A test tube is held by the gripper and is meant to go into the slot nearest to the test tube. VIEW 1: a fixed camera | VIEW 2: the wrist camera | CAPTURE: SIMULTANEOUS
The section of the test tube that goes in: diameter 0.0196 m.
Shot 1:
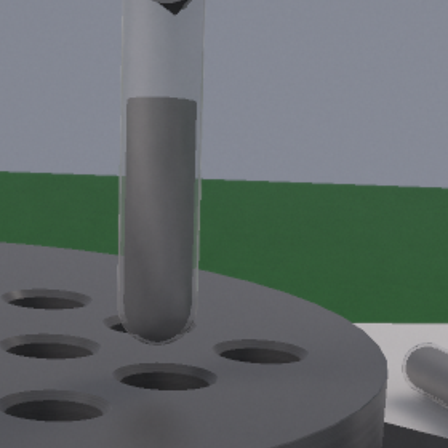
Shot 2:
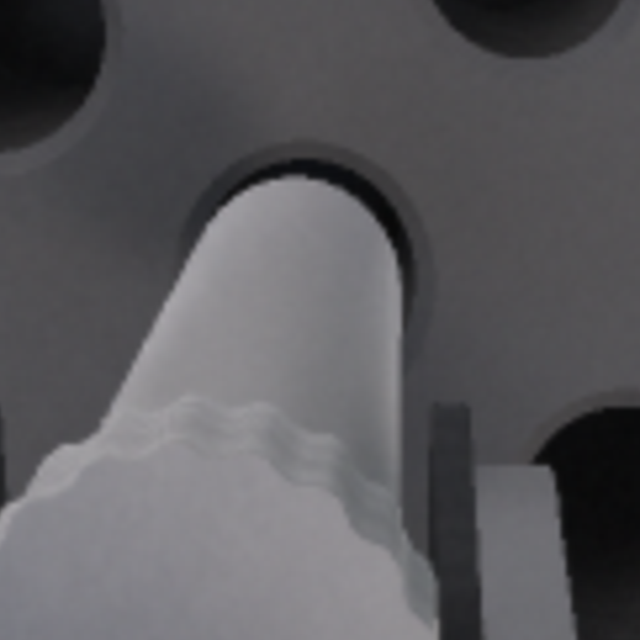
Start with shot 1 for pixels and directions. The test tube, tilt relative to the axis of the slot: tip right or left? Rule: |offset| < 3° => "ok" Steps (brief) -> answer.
Tip at (156, 343)
50 mm back along its center line: (161, 146)
If it were straight, that would be at (167, 146)
The difference has a component of 6.9 px left
At about 4.17 px/mm, that's 6.9 / 4.17 = 1.7 mm
Its back end leans asin(1.7 / 50) = 2° that way, so its tip points right
Answer: ok
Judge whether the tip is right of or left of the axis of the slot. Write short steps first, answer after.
Tip at (156, 343), slot at (165, 376)
Gap along the axis ≈ 8.4 mm
Pushed straight in, it lands at (155, 375)
Its miss has a component of 10.4 px left
Scale that way ≈ 4.05 px/mm
Offset = 10.4 / 4.05 = 2.6 mm
Answer: Left
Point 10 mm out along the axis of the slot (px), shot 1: (167, 337)
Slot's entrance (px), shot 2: (303, 282)
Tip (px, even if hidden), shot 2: (298, 273)
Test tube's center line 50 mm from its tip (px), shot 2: (265, 406)
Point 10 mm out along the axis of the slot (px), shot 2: (300, 307)
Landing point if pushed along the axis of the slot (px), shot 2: (301, 254)
